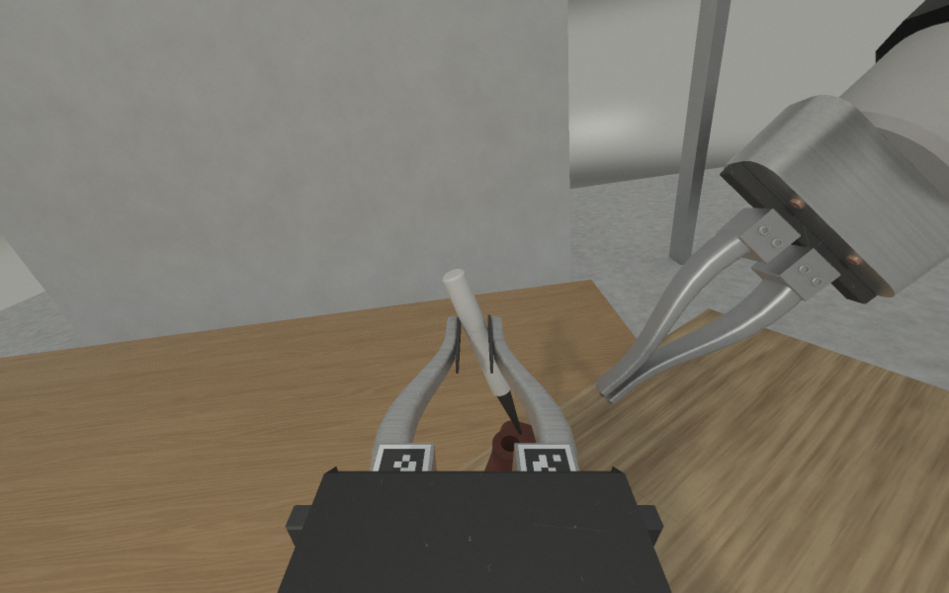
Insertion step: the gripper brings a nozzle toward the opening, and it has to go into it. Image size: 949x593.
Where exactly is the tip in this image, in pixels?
(520, 433)

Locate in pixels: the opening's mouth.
(510, 443)

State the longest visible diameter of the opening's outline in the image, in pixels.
19 px

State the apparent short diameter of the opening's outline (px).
16 px

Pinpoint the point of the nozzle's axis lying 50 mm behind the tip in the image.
(493, 369)

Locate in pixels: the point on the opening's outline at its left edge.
(500, 442)

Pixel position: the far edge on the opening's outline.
(511, 435)

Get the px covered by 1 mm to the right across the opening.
1.7

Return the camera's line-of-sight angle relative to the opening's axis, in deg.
37 degrees

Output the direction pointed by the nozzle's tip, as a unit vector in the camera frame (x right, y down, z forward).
[0.34, 0.83, 0.44]

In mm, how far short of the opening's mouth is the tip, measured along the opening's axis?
9 mm

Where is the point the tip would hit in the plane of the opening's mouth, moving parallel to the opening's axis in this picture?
(519, 443)

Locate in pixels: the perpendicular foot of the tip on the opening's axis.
(511, 433)

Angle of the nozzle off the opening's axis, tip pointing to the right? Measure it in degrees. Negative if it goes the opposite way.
20

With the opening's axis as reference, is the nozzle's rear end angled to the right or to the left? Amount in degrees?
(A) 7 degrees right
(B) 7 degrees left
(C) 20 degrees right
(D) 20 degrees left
D

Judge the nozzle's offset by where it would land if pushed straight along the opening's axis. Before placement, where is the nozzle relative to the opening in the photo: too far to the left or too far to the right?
It's too far to the right.

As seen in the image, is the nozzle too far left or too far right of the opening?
Too far right

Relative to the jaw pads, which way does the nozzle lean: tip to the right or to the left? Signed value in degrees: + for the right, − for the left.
20
